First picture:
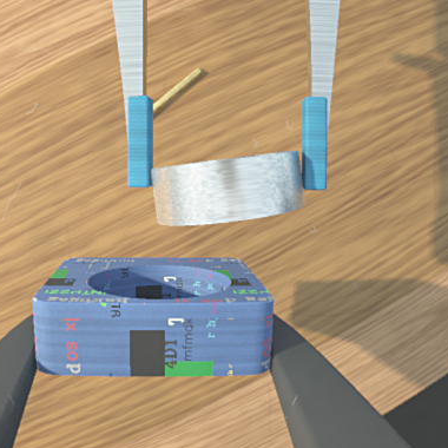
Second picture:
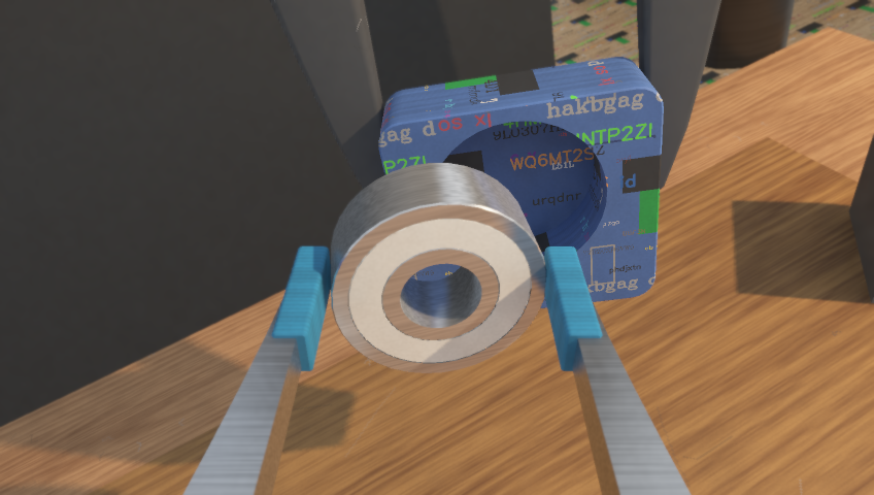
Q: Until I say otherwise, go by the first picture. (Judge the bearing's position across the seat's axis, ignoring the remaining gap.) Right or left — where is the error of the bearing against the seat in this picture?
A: Right

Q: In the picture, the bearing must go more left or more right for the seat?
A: More left

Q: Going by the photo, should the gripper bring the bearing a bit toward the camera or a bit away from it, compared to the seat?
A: A bit away from the camera, 2.0 mm.

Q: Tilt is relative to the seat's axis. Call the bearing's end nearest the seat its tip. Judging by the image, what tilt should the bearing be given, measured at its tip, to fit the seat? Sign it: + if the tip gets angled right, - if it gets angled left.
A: -8°
